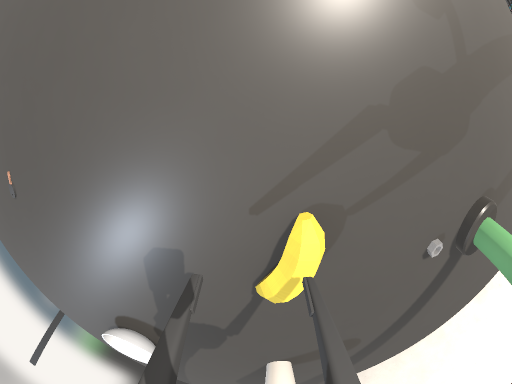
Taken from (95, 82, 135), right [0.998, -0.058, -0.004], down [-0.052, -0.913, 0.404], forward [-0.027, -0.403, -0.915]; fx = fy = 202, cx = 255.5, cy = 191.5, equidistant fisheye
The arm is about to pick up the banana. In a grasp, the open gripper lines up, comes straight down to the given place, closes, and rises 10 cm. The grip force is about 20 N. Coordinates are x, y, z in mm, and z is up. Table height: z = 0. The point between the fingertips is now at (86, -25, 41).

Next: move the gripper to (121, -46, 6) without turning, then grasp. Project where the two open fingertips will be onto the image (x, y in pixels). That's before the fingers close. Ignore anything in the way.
(254, 263) and (330, 261)

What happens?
It's held firmly, and lifts cleanly.
